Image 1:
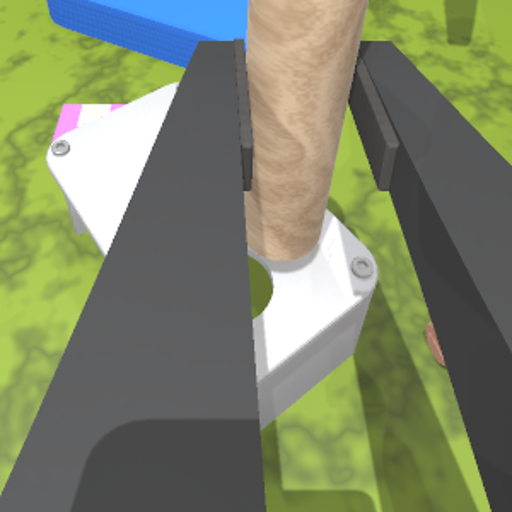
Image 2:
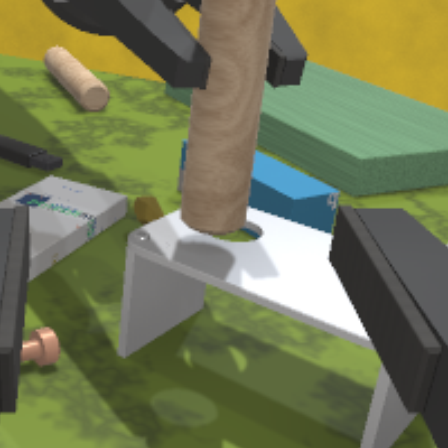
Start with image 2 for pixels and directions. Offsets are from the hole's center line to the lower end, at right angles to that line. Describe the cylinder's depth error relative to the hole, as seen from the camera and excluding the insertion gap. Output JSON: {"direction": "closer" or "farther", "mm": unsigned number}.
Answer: {"direction": "closer", "mm": 14.3}
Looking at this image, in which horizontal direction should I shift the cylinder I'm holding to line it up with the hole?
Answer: To the right.
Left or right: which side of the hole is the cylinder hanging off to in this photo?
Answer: left
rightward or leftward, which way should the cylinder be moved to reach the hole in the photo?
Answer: rightward
